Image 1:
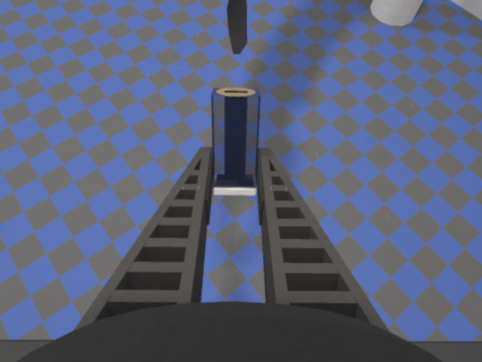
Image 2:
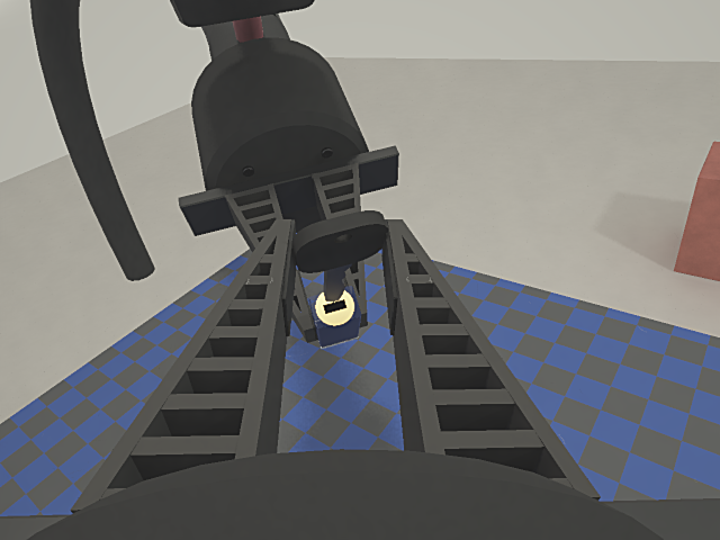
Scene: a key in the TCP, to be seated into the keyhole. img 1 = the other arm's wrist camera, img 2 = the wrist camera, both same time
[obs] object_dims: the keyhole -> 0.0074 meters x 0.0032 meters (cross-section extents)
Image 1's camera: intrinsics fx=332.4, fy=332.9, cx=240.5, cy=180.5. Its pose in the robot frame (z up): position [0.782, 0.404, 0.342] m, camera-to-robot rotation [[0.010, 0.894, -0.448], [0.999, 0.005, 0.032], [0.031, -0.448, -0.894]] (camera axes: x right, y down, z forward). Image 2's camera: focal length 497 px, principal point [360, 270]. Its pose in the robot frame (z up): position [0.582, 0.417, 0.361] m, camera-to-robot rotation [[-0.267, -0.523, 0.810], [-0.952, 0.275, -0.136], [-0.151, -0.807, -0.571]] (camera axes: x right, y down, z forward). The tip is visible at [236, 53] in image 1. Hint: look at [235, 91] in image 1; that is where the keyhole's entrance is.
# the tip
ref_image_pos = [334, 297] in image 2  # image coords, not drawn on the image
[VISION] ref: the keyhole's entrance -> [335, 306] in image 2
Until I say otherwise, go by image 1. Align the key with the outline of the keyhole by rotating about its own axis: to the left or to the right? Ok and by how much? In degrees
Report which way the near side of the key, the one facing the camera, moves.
1° left

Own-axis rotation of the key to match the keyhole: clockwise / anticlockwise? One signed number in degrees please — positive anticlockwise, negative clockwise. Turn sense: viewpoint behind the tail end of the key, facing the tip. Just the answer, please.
-1

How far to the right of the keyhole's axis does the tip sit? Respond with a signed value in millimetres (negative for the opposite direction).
0.0

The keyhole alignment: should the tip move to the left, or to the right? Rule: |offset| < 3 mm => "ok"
ok

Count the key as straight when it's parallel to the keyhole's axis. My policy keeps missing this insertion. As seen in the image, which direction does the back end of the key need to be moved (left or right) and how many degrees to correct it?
Right, 2 degrees

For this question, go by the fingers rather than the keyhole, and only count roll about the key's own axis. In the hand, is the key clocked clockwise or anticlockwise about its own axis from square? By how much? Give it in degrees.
17° anticlockwise

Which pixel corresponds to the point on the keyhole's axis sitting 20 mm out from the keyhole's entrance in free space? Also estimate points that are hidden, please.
[236, 22]

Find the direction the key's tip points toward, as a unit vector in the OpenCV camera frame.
[0.02, 0.89, 0.46]

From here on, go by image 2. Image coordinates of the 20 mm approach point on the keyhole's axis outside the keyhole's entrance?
[334, 287]

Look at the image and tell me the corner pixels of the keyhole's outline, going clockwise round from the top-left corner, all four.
[322, 305], [344, 299], [347, 308], [325, 314]

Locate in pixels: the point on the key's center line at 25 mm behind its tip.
[337, 268]

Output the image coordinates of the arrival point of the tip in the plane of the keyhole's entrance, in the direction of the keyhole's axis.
[335, 307]

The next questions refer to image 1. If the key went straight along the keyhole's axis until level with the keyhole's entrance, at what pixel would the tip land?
[236, 91]
